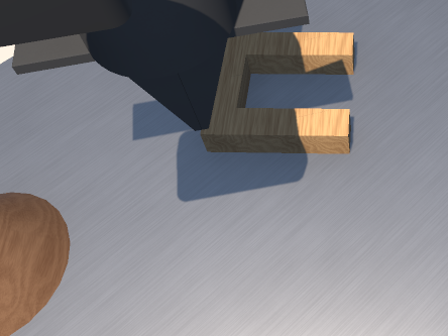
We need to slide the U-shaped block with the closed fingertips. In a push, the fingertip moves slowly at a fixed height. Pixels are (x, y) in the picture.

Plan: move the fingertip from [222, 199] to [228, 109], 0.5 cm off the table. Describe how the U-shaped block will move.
It slides, and turns clockwise by about 20° (seen from above).
